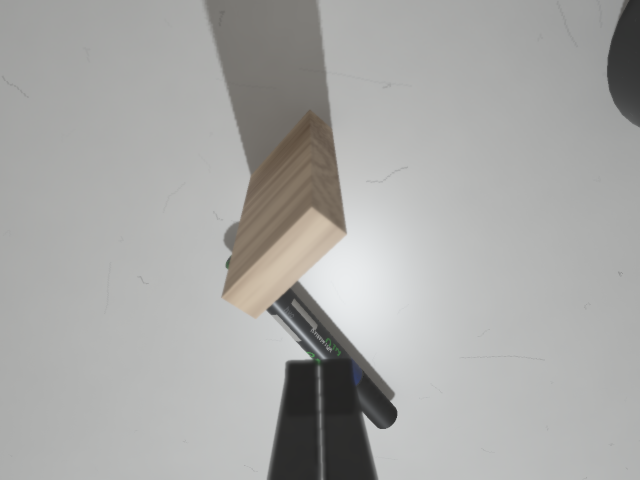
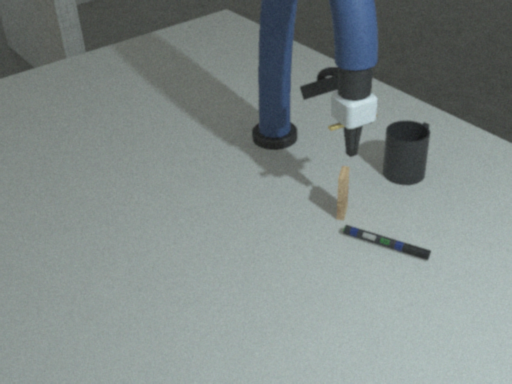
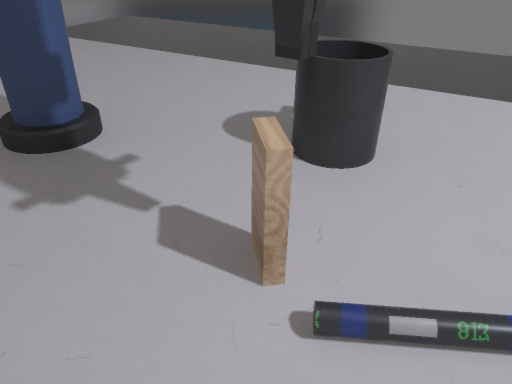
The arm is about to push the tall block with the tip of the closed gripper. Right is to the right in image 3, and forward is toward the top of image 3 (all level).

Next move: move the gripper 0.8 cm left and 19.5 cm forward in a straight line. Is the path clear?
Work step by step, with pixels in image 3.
Path of the gripper's tip: (295, 55) to (266, 1)
Height above the table: 11.8 cm to 11.8 cm
Nothing is in the way.
Answer: Yes.
